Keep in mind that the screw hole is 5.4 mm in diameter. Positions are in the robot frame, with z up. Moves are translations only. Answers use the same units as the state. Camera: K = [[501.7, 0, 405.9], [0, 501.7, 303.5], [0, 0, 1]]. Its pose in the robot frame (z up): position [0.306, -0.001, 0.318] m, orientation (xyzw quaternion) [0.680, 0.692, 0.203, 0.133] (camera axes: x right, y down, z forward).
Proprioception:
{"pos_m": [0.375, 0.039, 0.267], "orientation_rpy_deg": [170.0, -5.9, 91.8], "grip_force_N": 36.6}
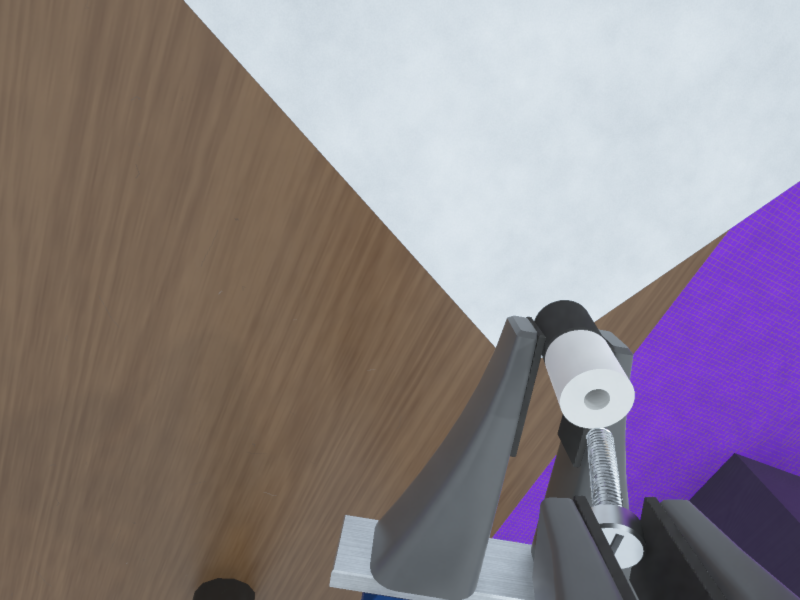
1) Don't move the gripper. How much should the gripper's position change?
[0.000, 0.000, 0.000]

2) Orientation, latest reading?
[170.0, -5.9, 91.8]

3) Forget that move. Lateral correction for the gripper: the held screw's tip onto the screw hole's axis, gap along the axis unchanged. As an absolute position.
[0.372, 0.040, 0.267]
